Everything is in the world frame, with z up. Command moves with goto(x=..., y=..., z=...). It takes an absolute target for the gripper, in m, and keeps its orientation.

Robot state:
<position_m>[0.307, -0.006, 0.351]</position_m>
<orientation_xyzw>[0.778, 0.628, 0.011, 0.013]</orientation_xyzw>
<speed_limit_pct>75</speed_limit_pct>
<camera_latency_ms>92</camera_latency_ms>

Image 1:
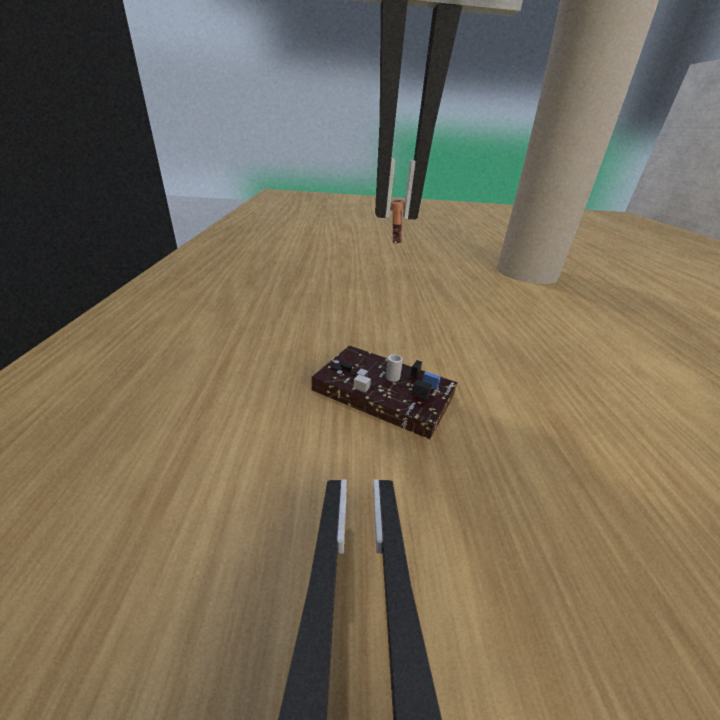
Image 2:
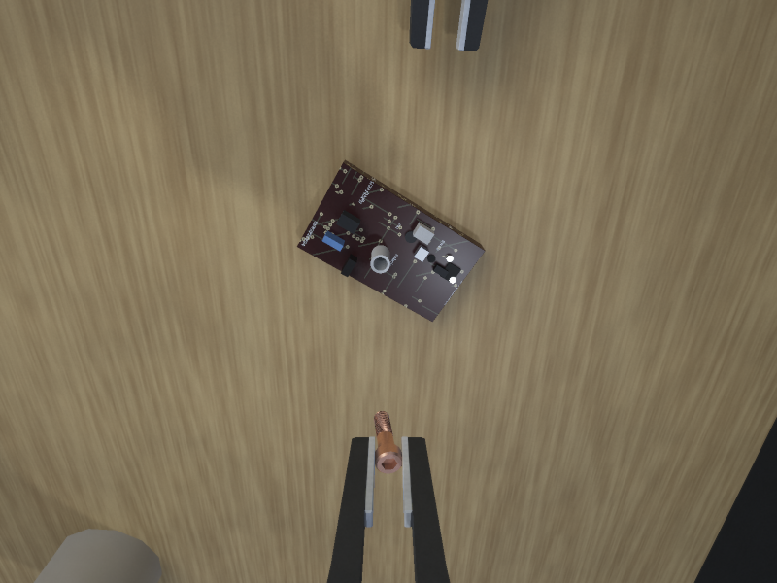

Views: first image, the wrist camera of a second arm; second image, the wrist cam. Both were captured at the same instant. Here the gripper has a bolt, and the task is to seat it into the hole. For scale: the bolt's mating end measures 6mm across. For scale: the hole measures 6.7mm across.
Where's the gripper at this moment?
[0.307, -0.006, 0.351]
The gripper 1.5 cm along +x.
goto(x=0.322, y=-0.006, z=0.351)
